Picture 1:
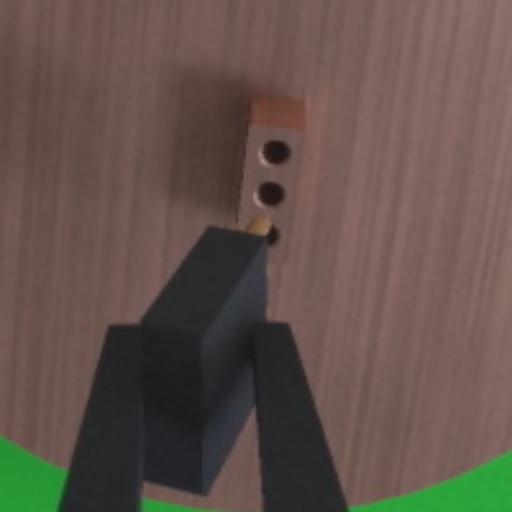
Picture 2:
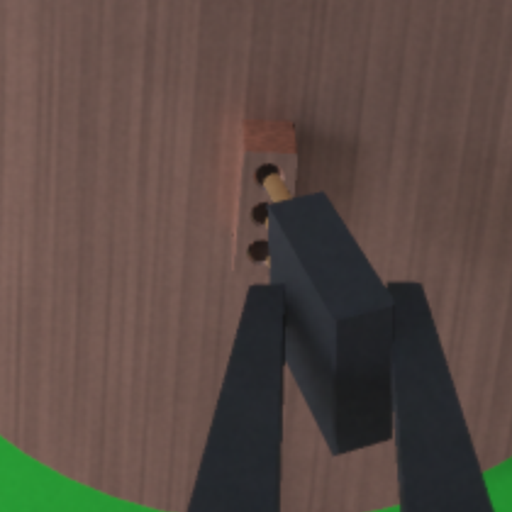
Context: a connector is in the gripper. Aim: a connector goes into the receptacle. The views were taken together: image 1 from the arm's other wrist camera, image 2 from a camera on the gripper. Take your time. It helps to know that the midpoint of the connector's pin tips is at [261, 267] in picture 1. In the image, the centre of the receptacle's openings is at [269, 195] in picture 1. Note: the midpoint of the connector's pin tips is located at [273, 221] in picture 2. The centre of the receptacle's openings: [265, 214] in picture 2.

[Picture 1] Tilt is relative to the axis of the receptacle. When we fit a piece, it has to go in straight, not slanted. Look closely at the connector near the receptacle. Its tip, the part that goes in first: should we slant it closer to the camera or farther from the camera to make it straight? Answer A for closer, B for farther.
A

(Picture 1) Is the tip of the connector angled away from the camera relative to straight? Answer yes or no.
yes

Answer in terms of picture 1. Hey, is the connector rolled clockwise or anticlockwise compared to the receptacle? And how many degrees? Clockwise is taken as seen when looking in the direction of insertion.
anticlockwise, 7°

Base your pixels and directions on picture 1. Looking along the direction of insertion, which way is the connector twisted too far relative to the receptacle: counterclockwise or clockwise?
counterclockwise

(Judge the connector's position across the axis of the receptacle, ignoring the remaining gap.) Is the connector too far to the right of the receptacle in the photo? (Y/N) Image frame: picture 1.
N

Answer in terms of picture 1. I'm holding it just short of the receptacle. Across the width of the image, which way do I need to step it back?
To the right.

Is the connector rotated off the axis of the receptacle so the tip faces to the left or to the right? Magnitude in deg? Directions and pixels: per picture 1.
right, 16°

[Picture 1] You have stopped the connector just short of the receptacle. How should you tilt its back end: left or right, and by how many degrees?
Right, 16°

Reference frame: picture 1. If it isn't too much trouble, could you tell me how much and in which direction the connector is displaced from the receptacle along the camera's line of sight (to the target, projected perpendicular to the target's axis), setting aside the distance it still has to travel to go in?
4 mm away from the camera
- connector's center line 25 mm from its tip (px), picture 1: [175, 407]
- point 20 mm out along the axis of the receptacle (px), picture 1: [266, 303]
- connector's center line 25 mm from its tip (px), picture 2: [361, 376]
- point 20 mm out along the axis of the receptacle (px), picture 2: [272, 327]
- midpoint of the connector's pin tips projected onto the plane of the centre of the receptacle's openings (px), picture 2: [270, 183]
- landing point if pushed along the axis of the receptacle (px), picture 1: [262, 228]

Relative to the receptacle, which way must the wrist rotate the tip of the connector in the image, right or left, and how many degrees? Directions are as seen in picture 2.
Right, 16 degrees
